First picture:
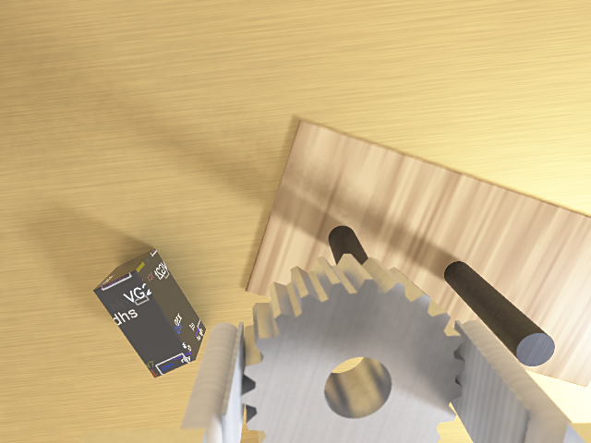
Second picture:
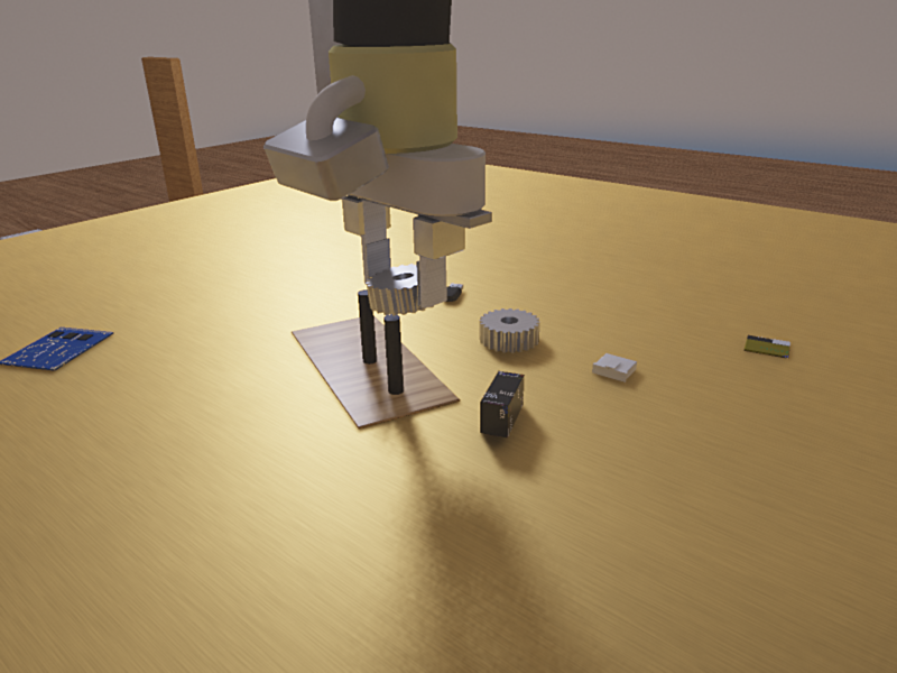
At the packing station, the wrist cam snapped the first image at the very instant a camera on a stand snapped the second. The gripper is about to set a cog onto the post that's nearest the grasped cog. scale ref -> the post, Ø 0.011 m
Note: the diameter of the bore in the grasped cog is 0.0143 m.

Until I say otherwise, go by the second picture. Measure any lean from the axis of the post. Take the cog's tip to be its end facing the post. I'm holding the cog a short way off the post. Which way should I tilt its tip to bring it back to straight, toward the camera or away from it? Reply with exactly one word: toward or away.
away
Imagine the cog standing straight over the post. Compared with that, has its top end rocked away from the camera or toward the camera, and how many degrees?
Away from the camera, 2 degrees.
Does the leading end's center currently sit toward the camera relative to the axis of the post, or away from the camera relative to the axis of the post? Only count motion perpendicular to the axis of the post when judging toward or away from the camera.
Toward
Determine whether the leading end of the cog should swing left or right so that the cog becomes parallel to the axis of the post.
Left
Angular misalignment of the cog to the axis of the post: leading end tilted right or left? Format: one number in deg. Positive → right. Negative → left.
+6
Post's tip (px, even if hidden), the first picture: x=369, y=302
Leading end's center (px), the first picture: x=339, y=346
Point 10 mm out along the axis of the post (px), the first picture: x=378, y=321
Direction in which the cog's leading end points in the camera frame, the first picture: [-0.13, -0.23, 0.96]
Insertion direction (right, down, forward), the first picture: [-0.03, -0.29, 0.96]
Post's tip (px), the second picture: x=391, y=317
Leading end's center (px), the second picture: x=407, y=301
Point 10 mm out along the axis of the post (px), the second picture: x=391, y=303
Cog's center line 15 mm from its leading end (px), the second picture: x=403, y=279
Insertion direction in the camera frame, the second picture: [0.02, 0.90, 0.43]
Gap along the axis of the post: 13 mm
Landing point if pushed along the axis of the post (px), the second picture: x=408, y=319
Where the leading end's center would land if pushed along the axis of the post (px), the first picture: x=333, y=320
